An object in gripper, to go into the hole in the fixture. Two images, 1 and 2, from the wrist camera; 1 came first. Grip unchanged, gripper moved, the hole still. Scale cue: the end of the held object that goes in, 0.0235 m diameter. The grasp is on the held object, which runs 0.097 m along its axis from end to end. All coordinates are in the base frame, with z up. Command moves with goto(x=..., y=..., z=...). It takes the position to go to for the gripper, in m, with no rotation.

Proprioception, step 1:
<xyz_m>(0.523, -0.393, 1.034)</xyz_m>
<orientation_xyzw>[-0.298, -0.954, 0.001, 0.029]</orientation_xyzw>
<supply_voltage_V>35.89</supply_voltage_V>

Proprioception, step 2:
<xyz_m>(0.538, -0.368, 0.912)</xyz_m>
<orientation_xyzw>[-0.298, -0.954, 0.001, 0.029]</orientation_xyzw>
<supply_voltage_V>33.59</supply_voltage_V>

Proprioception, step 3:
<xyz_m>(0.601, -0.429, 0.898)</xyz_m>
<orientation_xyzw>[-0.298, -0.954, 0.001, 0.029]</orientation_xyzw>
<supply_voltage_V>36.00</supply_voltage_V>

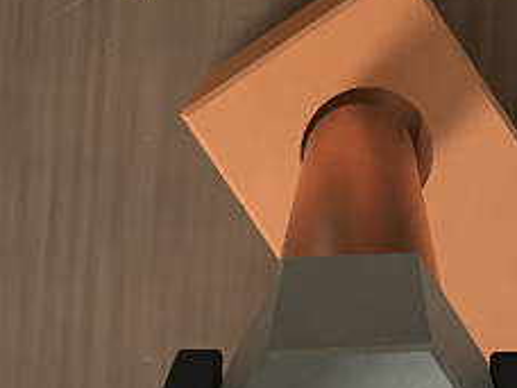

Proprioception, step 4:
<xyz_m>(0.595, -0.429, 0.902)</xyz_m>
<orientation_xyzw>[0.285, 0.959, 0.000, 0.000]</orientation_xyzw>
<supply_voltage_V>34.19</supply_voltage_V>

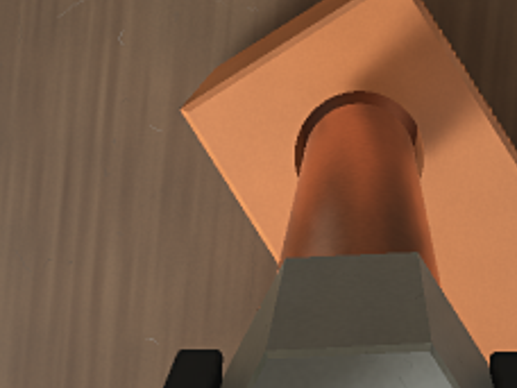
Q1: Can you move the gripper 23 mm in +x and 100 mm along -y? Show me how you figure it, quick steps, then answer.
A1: Now at (0.595, -0.429, 0.902)
Move by (0.023, -0.100, 0.000)
x: 0.595 + 0.023 = 0.618
y: -0.429 - 0.100 = -0.529
z: 0.902 + 0.000 = 0.902
So: goto(x=0.618, y=-0.529, z=0.902)
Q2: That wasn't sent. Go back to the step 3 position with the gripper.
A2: goto(x=0.601, y=-0.429, z=0.898)
